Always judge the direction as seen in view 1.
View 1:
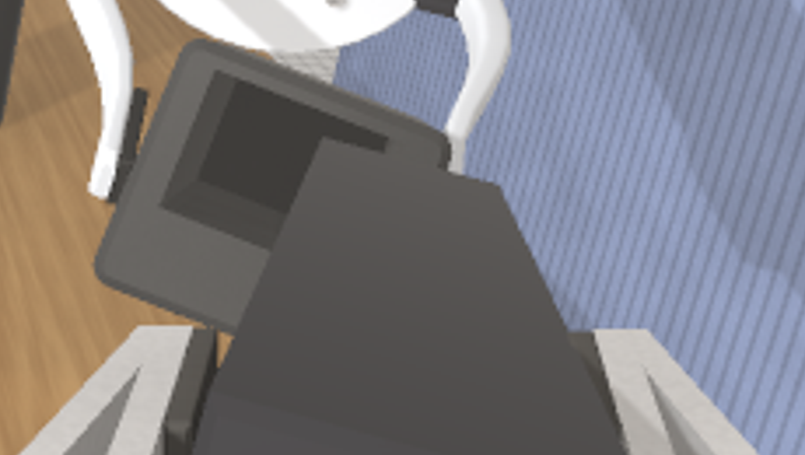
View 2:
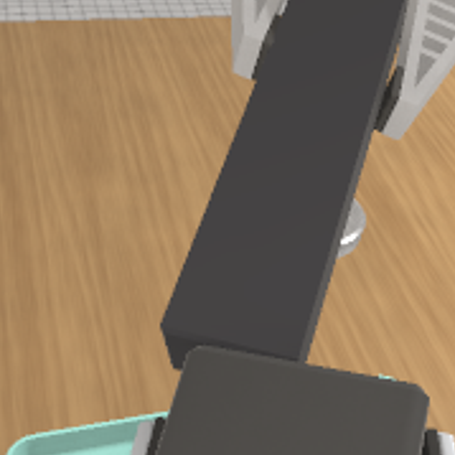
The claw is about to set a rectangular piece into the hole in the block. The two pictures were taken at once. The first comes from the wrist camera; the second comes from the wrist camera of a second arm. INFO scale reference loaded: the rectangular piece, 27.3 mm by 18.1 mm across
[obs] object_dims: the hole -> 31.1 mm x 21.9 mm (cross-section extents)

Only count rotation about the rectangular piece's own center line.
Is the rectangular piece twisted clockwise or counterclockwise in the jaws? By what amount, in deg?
clockwise, 14.4°

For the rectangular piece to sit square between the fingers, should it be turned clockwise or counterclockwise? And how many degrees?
counterclockwise, 14.4°
